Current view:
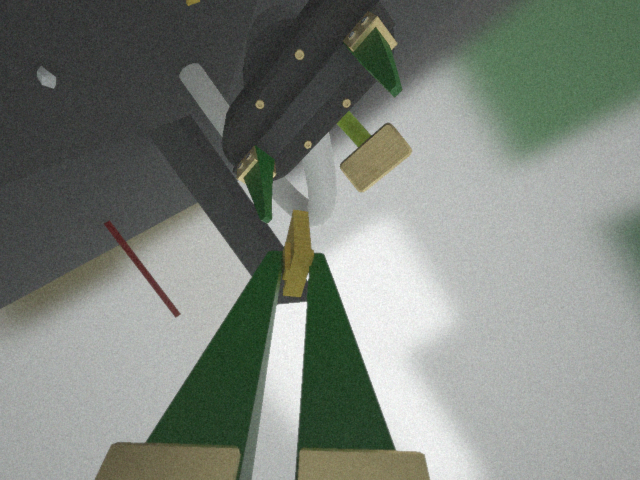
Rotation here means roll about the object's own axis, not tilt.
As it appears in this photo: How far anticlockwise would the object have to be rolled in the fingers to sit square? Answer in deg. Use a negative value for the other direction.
12
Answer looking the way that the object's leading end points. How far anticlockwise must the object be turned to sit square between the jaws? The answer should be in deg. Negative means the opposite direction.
12
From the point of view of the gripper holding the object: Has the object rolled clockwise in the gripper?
yes
